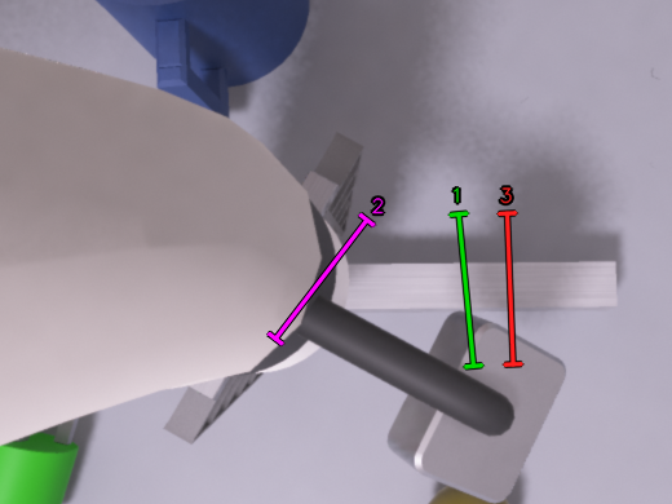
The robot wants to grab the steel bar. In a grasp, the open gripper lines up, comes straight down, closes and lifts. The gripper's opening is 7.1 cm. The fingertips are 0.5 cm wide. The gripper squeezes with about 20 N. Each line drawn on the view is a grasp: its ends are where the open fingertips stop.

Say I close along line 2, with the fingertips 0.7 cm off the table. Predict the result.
It slips out as the fingers close.
